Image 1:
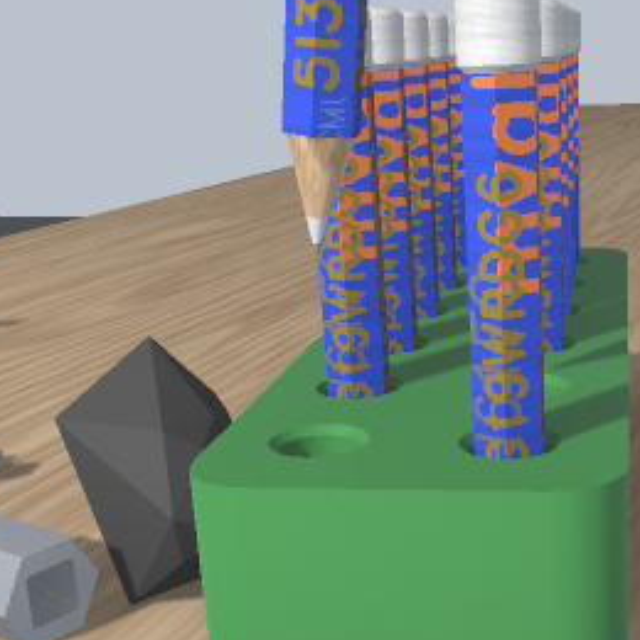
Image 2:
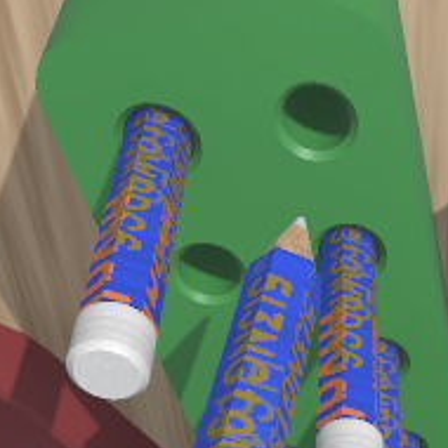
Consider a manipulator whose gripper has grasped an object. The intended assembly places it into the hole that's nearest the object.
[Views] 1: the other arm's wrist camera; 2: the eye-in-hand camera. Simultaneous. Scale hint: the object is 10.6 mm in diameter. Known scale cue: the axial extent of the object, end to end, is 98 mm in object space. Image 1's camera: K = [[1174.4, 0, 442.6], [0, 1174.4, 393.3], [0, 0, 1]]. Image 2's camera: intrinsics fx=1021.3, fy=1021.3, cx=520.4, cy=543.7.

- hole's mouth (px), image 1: (318, 440)
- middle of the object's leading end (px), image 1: (316, 243)
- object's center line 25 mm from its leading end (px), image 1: (325, 47)
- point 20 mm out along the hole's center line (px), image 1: (307, 299)
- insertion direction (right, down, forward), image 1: [0.04, 0.96, 0.29]
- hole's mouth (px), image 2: (316, 122)
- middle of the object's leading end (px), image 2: (301, 219)
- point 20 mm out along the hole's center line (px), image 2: (313, 189)
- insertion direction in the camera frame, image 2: [-0.10, -0.77, 0.62]
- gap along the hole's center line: 27.5 mm
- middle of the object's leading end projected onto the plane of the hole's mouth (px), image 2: (305, 125)
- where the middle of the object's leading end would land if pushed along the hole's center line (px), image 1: (331, 439)
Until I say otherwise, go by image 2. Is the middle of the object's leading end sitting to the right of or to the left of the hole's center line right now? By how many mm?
left, 1.7 mm
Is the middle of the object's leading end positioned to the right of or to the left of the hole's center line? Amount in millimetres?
left, 1.7 mm
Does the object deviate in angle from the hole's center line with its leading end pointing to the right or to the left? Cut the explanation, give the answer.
right
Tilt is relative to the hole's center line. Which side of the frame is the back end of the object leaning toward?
Left
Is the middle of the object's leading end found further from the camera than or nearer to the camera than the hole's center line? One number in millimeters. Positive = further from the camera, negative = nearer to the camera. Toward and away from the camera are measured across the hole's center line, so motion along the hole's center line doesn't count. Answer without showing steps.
+0.7
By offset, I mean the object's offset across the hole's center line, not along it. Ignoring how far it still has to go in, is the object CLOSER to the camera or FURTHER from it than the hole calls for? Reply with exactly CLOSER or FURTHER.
FURTHER
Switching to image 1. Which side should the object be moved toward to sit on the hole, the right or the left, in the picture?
left
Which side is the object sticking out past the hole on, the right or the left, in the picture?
right
